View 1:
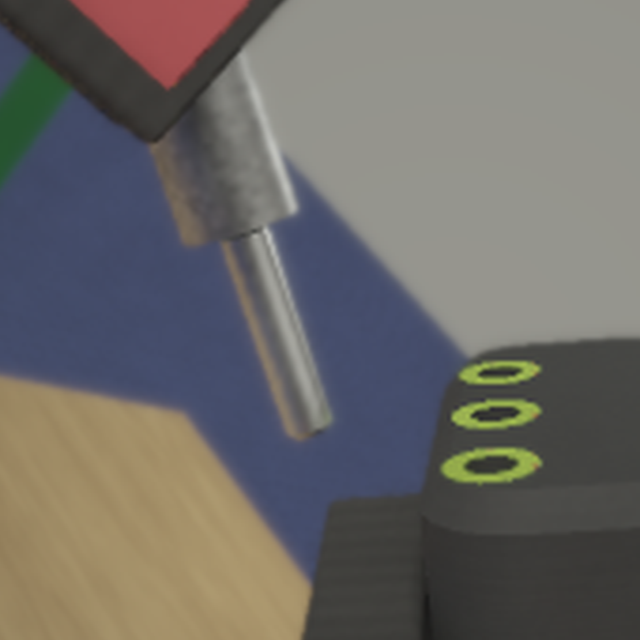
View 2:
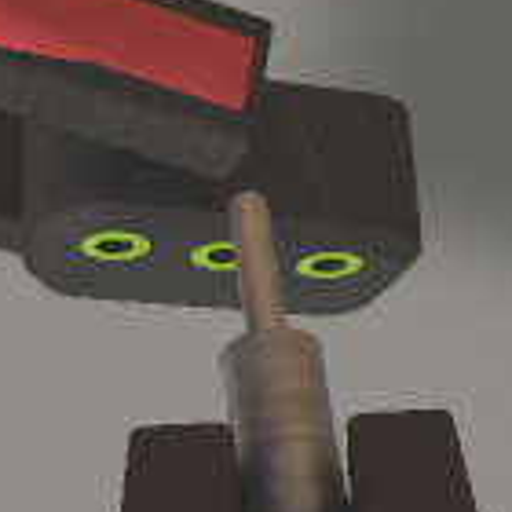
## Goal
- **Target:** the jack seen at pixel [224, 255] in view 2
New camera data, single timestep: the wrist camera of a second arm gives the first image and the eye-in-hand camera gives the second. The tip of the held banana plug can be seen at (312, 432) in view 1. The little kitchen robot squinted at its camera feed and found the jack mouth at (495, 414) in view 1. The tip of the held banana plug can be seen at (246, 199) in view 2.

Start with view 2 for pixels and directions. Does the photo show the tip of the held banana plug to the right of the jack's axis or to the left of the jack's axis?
Right

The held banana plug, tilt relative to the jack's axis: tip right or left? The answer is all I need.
Left

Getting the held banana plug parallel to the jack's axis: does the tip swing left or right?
Right

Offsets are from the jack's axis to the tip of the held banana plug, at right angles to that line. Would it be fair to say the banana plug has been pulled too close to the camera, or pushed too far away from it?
pulled

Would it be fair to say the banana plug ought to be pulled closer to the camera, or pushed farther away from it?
pushed

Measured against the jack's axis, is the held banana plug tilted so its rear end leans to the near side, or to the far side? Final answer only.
Near side
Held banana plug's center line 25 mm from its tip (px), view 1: (212, 142)
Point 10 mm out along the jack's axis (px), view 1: (485, 299)
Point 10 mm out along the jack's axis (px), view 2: (229, 340)
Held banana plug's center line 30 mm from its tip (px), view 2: (288, 469)
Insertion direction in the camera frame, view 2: [-0.04, -0.94, 0.34]
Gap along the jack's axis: 0.4 mm
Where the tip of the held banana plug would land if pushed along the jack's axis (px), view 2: (246, 195)
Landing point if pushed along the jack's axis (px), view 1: (312, 437)

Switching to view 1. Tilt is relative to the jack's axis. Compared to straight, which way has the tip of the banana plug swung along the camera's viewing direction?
Toward the camera

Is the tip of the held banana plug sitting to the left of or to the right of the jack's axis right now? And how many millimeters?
Left, 15.5 mm

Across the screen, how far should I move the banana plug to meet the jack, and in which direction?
15.5 mm to the right
